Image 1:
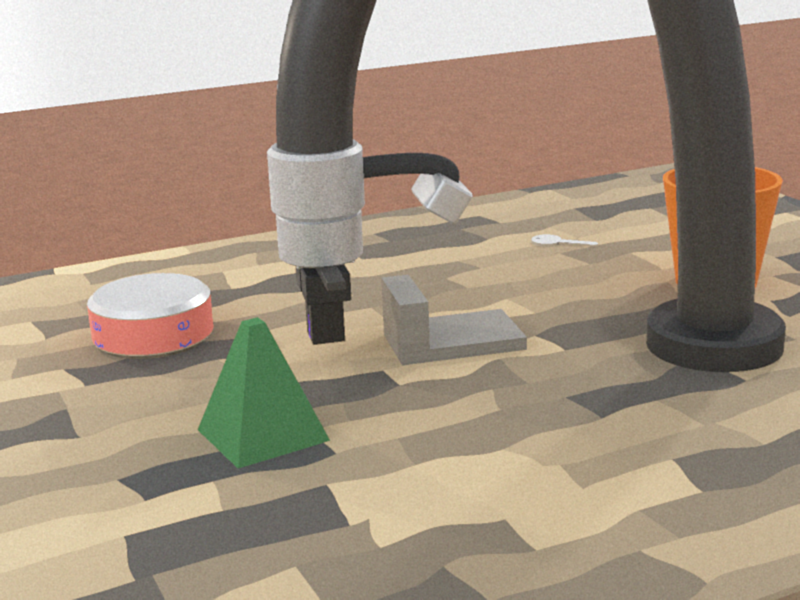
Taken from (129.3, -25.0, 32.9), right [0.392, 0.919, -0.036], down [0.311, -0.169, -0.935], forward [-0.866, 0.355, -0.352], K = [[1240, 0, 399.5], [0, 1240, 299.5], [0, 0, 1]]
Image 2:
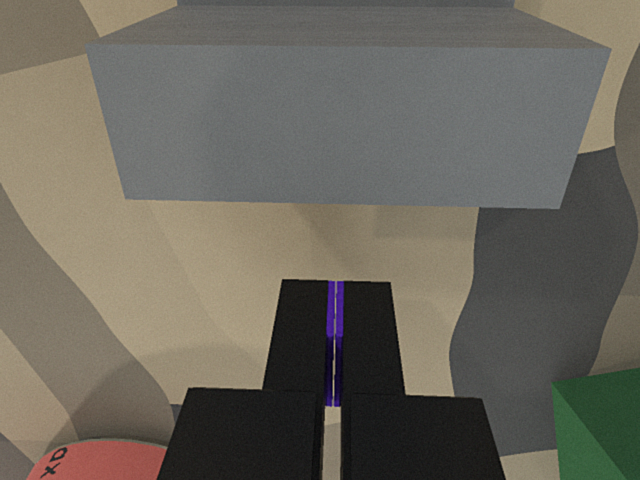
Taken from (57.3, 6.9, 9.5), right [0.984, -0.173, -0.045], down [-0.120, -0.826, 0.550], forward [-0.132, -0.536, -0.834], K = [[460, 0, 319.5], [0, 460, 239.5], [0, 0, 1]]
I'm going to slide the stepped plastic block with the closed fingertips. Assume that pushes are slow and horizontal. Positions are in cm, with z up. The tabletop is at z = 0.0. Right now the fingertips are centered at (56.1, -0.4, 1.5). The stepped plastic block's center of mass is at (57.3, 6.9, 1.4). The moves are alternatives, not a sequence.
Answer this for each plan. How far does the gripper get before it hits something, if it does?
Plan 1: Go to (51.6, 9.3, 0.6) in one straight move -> About 3.8 cm
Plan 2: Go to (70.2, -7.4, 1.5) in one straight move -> About 8.5 cm
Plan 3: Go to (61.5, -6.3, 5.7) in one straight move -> All the way
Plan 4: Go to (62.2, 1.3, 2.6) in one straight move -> All the way
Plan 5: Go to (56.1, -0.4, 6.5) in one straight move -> All the way
